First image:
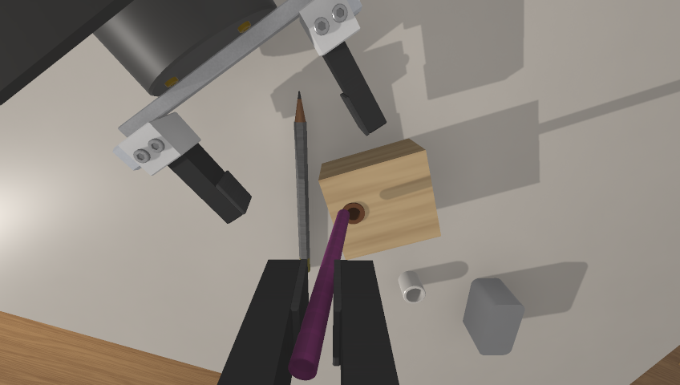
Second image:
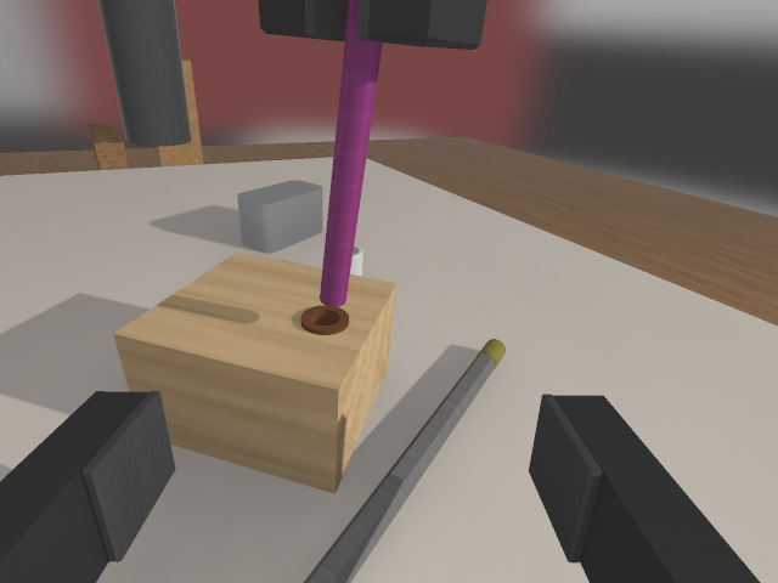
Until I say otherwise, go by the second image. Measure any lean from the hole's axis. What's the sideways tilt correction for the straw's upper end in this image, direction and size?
Left, 4°

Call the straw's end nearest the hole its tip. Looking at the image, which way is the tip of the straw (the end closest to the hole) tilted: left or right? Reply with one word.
left

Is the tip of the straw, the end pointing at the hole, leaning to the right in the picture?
No

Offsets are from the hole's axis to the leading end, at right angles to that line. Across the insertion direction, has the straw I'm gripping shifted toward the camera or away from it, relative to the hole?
It has shifted toward the camera.

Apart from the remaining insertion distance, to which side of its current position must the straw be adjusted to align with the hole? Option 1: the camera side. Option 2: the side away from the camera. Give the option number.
2

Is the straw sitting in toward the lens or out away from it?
in

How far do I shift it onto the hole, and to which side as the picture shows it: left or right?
1.8 mm to the left

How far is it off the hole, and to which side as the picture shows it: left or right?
1.8 mm to the right

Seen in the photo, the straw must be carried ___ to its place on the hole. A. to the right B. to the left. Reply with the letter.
B

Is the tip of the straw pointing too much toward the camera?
No

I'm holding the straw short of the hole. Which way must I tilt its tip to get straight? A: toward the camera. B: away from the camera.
A
